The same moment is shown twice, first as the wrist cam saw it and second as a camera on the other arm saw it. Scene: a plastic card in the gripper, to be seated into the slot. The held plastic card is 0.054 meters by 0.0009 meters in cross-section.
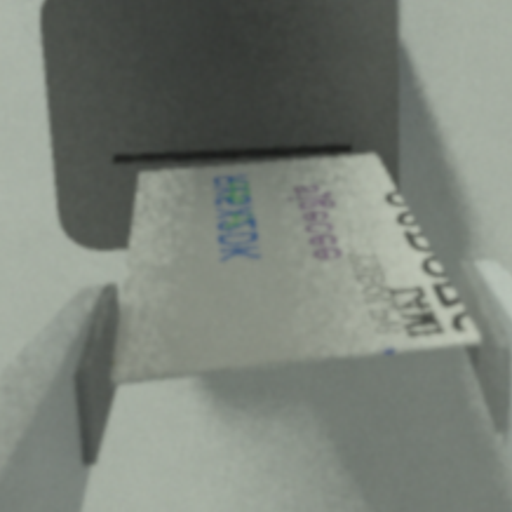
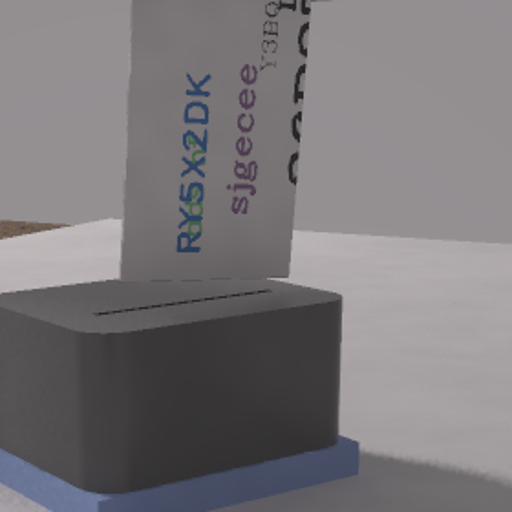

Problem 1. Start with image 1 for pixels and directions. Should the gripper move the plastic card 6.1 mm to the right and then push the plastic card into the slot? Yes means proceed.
No. That move goes the wrong way. Tilt the plastic card's back end 5° to the left, pivoting on its tip. Move the plastic card 6.1 mm to the left. Then slide it straight in.
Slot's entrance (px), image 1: x=234, y=154
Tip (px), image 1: x=260, y=164
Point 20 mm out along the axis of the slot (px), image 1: x=230, y=184
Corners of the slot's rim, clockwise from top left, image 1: x=112, y=154, x=352, y=143, x=352, y=153, x=113, y=164
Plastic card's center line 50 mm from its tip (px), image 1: x=279, y=256
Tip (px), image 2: x=207, y=279
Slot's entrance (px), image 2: x=186, y=302
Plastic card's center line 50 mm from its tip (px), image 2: x=220, y=78
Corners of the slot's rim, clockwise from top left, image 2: x=92, y=314, x=268, y=289, x=273, y=291, x=97, y=315
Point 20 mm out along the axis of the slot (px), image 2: x=185, y=224
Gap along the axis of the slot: 5.3 mm
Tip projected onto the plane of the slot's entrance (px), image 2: x=207, y=299
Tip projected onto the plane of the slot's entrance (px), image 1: x=260, y=157
